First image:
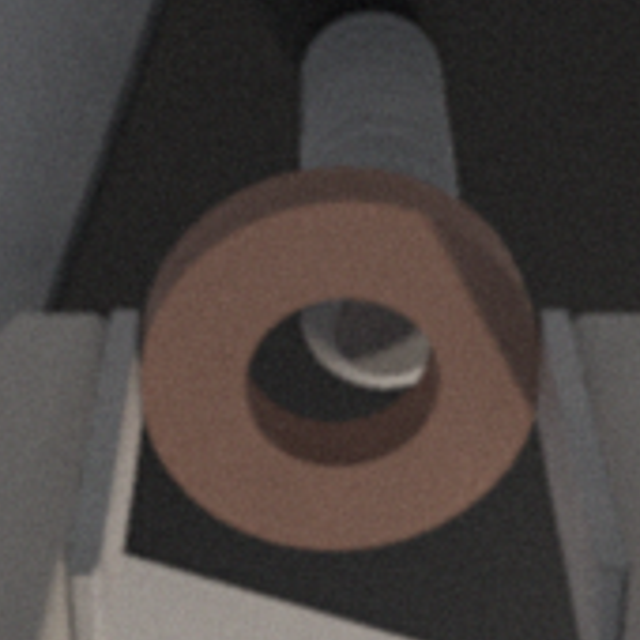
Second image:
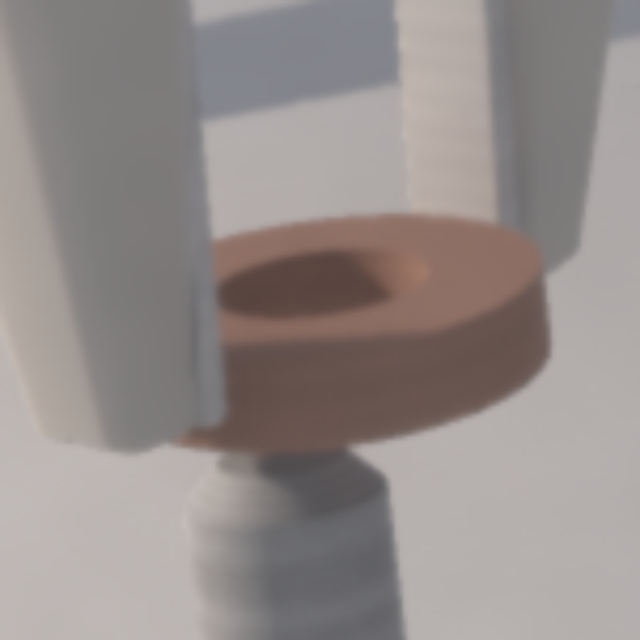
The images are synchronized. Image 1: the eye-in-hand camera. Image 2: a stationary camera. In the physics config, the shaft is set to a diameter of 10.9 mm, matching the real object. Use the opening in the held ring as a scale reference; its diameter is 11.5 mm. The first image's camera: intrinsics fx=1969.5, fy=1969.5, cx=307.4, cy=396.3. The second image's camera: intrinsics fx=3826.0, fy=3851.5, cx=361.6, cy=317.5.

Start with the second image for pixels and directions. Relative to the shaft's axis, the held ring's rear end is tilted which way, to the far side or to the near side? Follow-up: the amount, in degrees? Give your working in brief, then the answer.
If it were straight, the held ring would be seen about 75° from end-on
It's seen about 71° from end-on
Its rear end leans 75 - 71 = 4° to the near side, so its leading end points to the far side
Answer: 4 deg to the near side
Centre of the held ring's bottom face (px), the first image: (336, 342)
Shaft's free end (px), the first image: (388, 330)
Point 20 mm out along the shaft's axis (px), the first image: (401, 519)
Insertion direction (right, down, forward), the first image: [0.00, -0.54, 0.84]
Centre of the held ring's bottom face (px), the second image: (331, 374)
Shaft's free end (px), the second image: (280, 456)
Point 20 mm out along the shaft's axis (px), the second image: (235, 81)
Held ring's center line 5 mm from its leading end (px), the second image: (319, 284)
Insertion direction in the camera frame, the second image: [0.11, 0.96, 0.25]
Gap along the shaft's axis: 3.6 mm
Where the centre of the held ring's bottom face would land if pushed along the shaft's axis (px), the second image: (338, 441)
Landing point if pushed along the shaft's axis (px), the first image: (335, 312)
